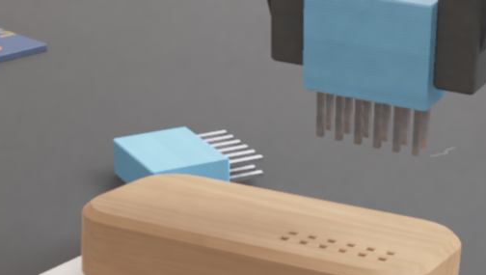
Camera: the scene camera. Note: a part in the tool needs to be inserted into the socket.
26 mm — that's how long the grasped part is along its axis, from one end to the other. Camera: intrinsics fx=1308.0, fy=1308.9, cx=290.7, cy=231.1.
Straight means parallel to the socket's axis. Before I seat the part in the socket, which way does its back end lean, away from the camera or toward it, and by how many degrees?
Toward the camera, by 8.4 degrees.
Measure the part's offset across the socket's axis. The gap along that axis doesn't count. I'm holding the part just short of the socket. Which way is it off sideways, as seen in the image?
Right.
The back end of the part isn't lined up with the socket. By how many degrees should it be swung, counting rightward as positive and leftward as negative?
+2.5°
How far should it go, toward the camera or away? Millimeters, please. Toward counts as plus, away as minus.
+11 mm
